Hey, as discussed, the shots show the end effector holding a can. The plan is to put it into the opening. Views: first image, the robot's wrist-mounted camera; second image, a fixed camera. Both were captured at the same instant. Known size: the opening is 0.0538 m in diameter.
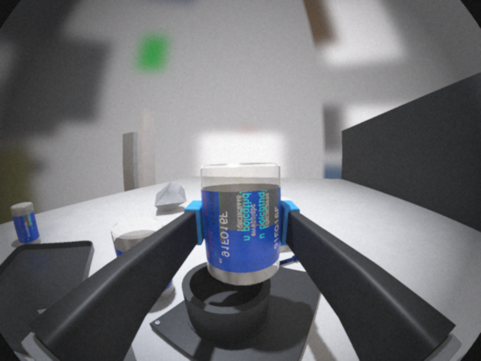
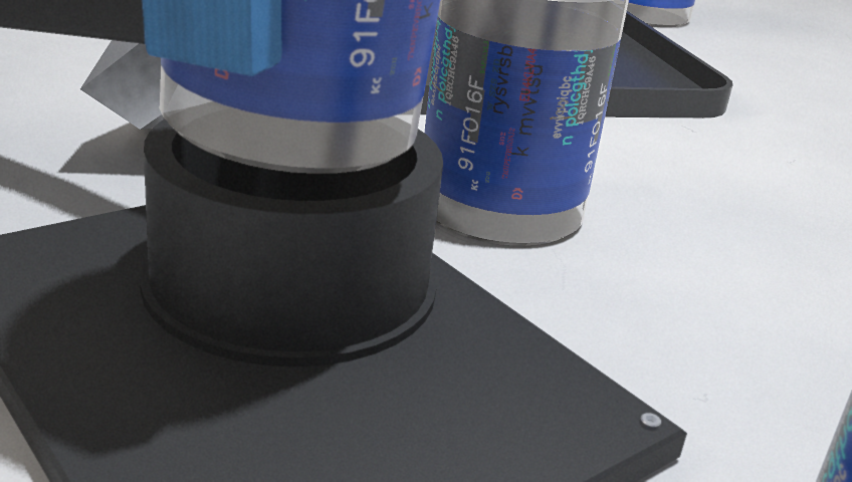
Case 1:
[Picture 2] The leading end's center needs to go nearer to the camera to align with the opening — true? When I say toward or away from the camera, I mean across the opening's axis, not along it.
No
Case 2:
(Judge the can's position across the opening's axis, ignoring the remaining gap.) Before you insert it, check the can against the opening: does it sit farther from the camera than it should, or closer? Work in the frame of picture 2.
Closer
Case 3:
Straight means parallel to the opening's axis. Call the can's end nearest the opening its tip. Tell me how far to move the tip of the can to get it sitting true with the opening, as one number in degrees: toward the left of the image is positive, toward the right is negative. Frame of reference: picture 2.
-4°
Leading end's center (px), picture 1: (243, 266)
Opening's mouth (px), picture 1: (226, 281)
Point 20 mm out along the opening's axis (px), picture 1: (224, 259)
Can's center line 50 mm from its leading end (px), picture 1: (241, 199)
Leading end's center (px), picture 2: (290, 123)
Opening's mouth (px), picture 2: (296, 147)
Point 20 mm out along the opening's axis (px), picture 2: (300, 60)
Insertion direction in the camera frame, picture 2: [-0.10, 0.88, 0.47]
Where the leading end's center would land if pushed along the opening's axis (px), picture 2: (288, 172)
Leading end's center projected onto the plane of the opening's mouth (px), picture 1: (243, 277)
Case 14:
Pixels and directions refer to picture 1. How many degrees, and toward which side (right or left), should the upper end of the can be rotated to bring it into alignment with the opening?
2° to the right
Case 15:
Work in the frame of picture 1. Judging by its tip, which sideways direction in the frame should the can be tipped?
Left
